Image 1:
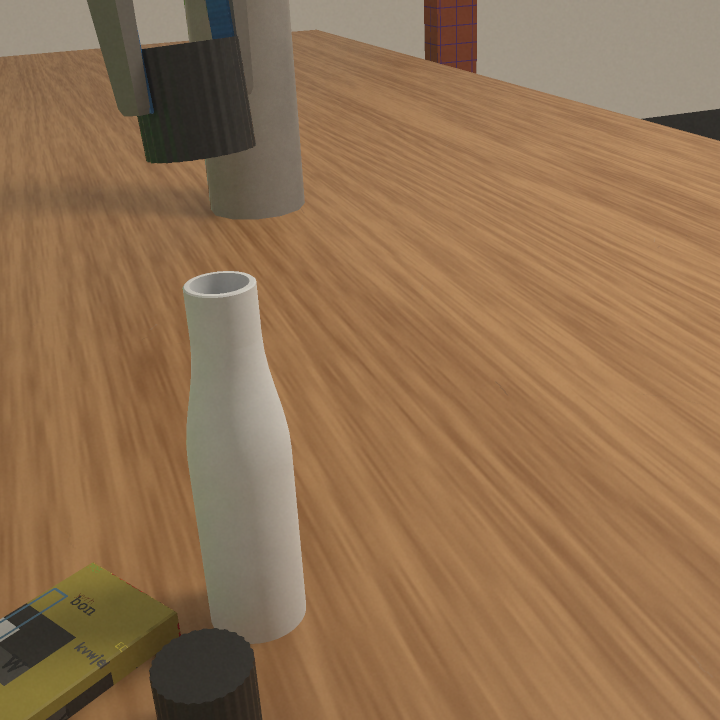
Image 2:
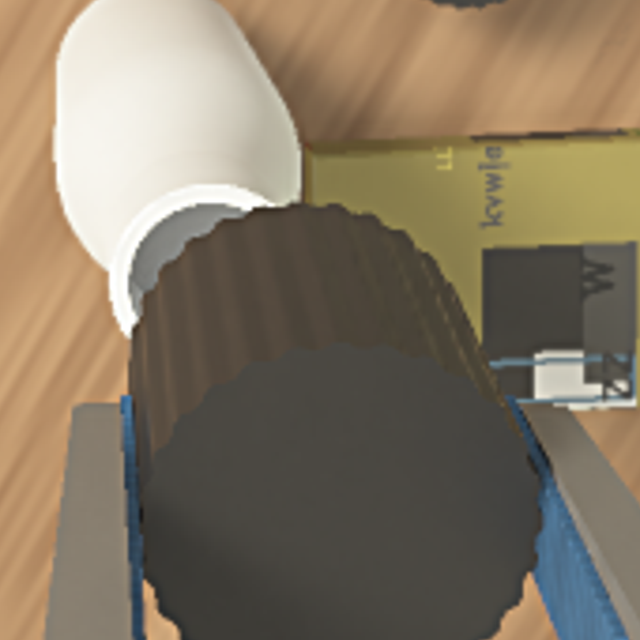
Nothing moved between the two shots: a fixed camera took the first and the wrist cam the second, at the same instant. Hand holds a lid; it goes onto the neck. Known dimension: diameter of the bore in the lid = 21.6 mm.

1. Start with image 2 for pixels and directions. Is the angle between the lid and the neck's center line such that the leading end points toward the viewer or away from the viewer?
Toward
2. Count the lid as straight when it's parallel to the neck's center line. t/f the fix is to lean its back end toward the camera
true
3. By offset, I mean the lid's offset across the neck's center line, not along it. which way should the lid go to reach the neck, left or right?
left
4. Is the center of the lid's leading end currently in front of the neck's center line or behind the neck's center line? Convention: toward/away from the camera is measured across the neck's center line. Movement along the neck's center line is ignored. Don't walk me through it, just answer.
In front
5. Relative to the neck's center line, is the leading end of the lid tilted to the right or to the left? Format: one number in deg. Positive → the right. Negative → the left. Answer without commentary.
3
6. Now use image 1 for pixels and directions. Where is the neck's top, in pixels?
(219, 283)
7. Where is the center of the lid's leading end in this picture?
(201, 152)
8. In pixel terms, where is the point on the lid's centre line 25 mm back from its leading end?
(182, 47)
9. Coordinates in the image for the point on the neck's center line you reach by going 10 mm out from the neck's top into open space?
(215, 247)
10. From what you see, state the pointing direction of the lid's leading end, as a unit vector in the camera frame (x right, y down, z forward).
[0.13, 0.93, 0.34]
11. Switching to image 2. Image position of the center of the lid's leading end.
(298, 361)
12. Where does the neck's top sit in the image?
(210, 283)
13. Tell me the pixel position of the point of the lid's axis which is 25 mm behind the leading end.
(338, 522)
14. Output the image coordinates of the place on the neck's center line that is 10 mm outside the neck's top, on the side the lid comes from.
(218, 313)
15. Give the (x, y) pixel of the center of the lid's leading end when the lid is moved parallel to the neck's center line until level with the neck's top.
(252, 240)
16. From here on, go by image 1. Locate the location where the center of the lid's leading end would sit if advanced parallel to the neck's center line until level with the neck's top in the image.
(218, 290)
